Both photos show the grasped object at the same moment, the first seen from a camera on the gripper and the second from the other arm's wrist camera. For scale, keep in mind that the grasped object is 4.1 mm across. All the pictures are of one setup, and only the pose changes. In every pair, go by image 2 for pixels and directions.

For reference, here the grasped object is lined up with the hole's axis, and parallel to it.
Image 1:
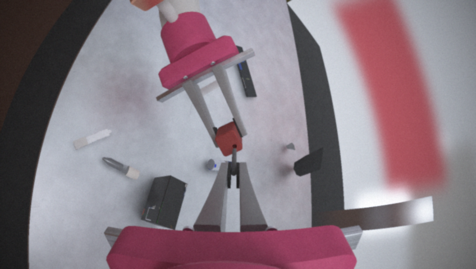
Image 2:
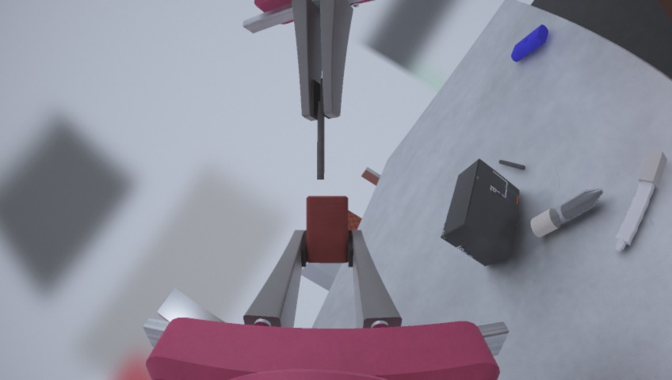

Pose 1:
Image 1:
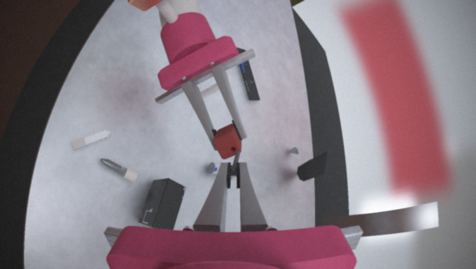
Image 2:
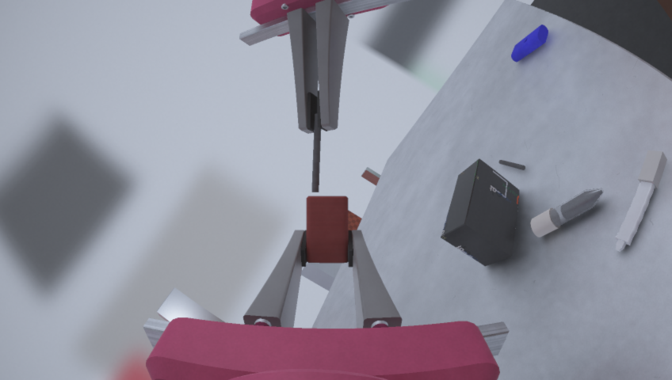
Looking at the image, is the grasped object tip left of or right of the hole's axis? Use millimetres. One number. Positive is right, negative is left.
-2.9
